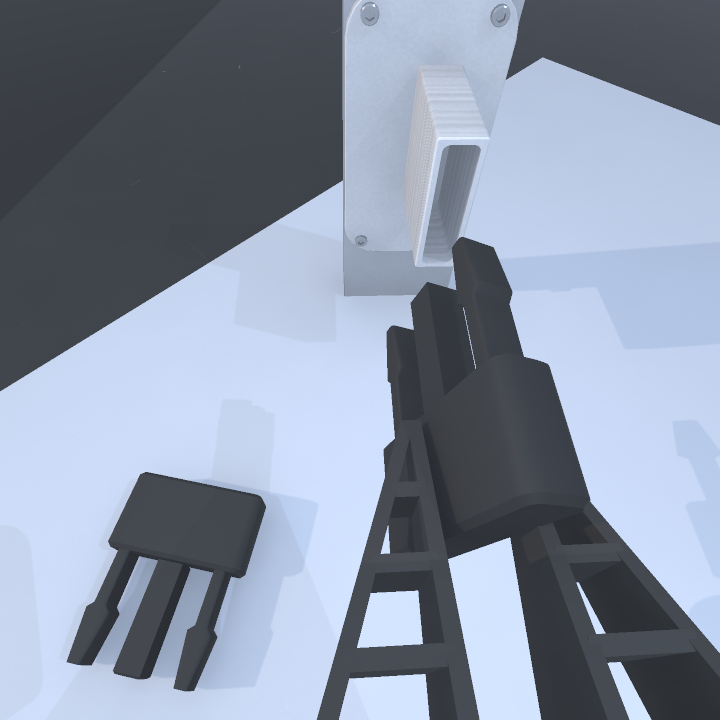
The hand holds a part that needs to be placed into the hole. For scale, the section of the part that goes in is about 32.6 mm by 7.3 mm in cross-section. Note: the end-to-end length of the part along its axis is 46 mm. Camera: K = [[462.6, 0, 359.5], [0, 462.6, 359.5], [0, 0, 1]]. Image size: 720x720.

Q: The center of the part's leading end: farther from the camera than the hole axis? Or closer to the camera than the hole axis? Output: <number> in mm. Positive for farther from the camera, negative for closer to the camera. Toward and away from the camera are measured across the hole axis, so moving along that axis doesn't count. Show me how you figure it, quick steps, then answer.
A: Leading end at [434, 295], hole at [448, 211]
Gap along the axis ≈ 29.3 mm
Pushed straight in, it lands at [416, 200]
Its miss has a component of 19.4 px closer to the camera
Scale that way ≈ 3.43 px/mm
Offset = 19.4 / 3.43 = 5.7 mm
=> -5.7
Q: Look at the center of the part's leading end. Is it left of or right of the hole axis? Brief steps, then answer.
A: Leading end at [434, 295], hole at [448, 211]
Gap along the axis ≈ 29.3 mm
Pushed straight in, it lands at [416, 200]
Its miss has a component of 28.3 px left
Scale that way ≈ 4.37 px/mm
Offset = 28.3 / 4.37 = 6.5 mm
=> left
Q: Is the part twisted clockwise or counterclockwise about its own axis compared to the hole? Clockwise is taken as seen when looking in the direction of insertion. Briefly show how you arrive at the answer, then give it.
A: Across its leading end, its midline runs from [418, 290] to [450, 299]
Matched to the hole, that would run from [416, 295] to [452, 295]
So it's rolled about 22° clockwise
=> clockwise
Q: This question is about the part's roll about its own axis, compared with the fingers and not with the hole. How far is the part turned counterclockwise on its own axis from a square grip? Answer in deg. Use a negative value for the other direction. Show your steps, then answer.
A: Across its leading end, its midline runs from [418, 290] to [450, 299]
Square in the fingers, that would run from [416, 295] to [452, 295]
So it's rolled about 22° clockwise
=> -22
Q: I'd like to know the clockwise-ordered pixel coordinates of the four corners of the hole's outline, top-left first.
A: [443, 145], [482, 145], [451, 263], [421, 263]
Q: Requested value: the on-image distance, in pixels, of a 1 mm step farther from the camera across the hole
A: 3.3
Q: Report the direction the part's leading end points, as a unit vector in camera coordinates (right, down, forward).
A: [-0.03, -0.83, 0.55]
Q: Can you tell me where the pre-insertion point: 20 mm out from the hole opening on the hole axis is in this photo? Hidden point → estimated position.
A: [462, 272]
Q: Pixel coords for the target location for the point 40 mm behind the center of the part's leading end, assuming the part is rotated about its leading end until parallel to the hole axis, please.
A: [472, 498]
